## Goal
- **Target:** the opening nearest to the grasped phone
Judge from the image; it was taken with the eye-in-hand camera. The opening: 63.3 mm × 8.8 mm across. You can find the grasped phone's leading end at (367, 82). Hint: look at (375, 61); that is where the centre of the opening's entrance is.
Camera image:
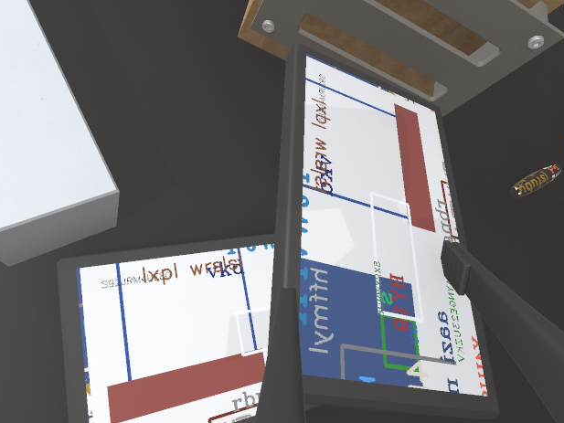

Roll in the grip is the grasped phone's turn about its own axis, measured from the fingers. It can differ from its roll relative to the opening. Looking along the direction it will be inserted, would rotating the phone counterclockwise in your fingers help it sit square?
Yes
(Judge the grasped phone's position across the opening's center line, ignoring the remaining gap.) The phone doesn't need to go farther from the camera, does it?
Yes, it does.
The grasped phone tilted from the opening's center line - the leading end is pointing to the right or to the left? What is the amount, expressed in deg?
left, 9 deg
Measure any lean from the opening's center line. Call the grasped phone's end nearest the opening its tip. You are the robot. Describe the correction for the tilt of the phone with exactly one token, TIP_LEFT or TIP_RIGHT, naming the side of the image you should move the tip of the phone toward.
TIP_RIGHT
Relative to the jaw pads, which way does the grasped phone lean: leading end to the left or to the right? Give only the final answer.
right
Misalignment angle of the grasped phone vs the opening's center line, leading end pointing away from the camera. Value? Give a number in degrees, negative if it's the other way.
6
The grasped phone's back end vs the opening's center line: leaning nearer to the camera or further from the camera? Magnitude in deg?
nearer, 6 deg
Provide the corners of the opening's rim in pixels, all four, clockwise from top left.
(307, 12), (448, 89), (432, 101), (296, 30)
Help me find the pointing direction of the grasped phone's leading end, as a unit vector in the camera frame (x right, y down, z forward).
[0.05, -0.88, 0.48]
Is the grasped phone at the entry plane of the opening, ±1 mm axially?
no
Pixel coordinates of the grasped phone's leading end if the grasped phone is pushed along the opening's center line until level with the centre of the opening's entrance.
(371, 57)
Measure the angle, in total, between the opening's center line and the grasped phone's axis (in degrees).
11 deg
